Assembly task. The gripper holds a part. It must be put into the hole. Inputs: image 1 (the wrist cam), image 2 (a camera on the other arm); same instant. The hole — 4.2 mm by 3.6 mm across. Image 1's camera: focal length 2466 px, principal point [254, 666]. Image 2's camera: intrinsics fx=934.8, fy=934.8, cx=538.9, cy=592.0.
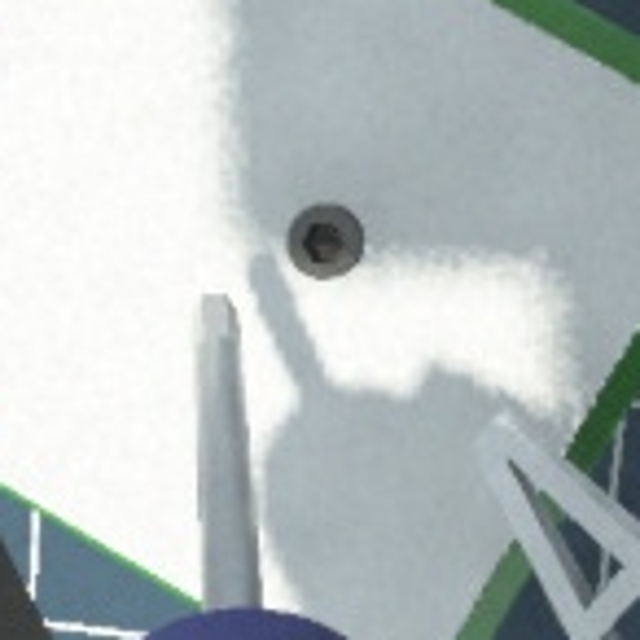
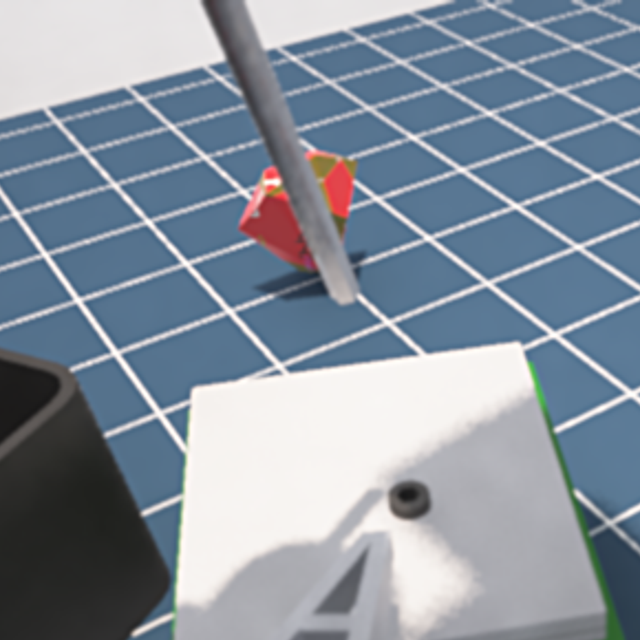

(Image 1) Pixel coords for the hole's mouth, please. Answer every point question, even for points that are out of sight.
[322, 242]
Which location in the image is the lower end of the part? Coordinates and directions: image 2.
[346, 293]
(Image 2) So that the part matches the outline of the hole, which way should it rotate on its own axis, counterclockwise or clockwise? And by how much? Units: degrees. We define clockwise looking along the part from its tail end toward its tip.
0°
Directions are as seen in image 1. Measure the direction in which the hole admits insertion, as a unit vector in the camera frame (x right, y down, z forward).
[0.23, -0.22, 0.95]
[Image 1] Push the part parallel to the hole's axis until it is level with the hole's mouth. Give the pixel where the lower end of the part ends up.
[311, 277]
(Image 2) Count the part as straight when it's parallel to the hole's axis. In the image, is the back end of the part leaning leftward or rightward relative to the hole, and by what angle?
Leftward, 7°
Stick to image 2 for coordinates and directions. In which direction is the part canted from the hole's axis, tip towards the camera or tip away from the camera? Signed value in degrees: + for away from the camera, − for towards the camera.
21
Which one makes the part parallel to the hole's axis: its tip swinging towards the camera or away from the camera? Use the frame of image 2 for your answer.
towards
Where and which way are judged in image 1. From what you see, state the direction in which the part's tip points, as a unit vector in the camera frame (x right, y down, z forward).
[-0.04, -0.49, 0.87]
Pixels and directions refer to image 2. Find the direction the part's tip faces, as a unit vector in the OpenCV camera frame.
[0.07, 0.33, 0.94]
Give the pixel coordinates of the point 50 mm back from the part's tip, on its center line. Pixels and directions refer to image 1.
[232, 597]
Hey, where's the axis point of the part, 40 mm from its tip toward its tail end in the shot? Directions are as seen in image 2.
[233, 28]
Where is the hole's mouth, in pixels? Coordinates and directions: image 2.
[408, 494]
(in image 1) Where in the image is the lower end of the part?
[214, 312]
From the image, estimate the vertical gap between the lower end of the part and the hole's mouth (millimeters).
38 mm
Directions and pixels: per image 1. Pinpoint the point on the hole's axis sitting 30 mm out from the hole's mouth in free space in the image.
[250, 264]
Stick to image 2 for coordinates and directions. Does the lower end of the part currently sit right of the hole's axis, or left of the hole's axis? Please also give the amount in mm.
left, 3 mm
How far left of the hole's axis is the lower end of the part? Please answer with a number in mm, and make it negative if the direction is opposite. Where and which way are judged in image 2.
3
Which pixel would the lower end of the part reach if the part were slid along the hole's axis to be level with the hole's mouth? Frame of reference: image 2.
[388, 500]
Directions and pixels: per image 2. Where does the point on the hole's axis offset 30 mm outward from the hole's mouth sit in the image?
[380, 339]
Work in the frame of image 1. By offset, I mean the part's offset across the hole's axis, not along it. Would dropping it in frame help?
No
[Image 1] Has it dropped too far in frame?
Yes
